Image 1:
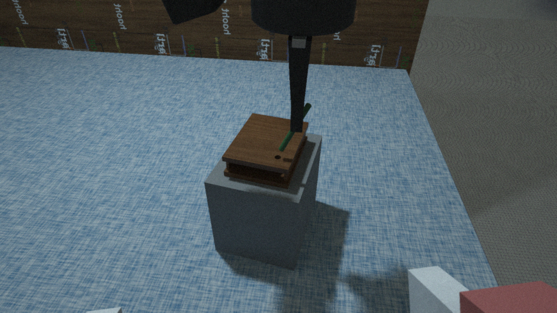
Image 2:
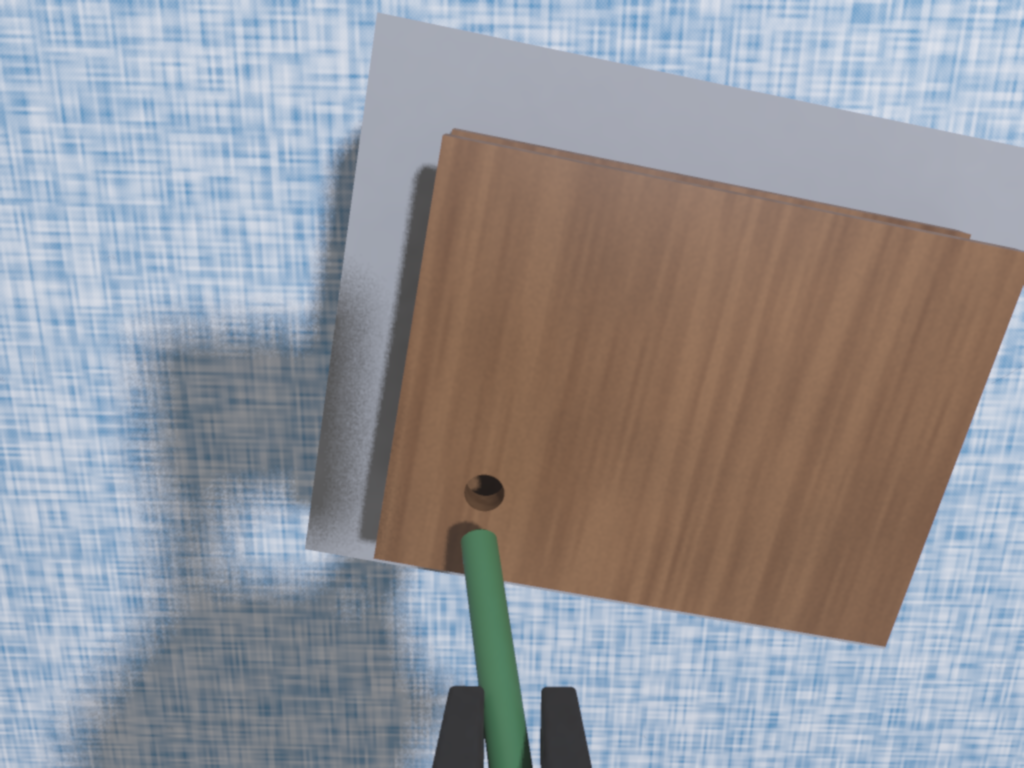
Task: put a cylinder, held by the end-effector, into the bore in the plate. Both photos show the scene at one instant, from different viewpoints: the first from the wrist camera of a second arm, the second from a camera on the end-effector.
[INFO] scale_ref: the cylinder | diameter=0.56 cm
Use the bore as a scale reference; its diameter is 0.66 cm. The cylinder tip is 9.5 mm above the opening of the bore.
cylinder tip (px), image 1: (280, 150)
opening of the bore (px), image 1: (277, 157)
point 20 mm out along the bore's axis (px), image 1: (277, 140)
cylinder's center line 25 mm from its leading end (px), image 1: (293, 130)
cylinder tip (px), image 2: (478, 536)
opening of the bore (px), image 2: (484, 493)
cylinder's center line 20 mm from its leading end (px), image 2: (495, 656)
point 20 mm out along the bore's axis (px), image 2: (479, 554)
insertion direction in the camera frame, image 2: [0.00, -0.32, 0.95]
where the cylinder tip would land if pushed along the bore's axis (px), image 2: (480, 509)
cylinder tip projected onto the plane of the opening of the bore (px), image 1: (280, 157)

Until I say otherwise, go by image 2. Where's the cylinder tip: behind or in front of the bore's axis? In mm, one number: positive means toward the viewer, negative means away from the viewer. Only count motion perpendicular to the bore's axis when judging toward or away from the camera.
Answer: -2.9

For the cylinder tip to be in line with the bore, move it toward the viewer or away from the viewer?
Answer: toward

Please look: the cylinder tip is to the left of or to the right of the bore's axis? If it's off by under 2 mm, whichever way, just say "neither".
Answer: neither

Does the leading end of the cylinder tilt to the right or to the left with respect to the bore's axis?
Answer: left

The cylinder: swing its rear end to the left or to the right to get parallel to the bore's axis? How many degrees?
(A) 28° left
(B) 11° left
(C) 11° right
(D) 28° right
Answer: B

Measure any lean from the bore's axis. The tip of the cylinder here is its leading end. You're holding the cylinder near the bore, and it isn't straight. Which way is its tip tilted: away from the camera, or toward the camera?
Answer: toward
